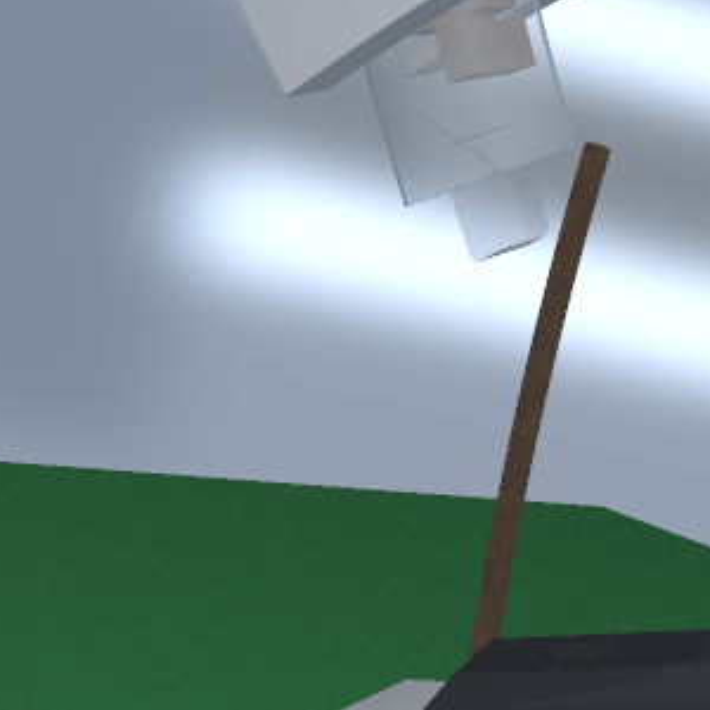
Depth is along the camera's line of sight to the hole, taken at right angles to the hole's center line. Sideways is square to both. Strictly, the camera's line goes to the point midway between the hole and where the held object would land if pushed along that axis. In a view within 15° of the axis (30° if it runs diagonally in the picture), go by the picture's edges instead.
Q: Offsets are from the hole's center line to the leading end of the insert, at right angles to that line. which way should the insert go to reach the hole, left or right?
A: right
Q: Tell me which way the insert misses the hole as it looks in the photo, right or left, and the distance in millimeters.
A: Left, 3.7 millimeters
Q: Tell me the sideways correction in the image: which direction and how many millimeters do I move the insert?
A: Right, 3.7 mm
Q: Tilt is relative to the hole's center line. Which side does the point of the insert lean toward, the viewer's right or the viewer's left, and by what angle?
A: The viewer's right, 18.0°
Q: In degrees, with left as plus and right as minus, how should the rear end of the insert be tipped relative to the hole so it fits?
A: -18.0°
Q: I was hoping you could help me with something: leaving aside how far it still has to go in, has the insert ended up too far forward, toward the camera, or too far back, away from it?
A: forward
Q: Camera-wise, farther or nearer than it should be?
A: Nearer
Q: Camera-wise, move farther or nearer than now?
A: Farther
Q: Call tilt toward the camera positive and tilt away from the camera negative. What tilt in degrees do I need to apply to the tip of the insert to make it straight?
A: +12.8°
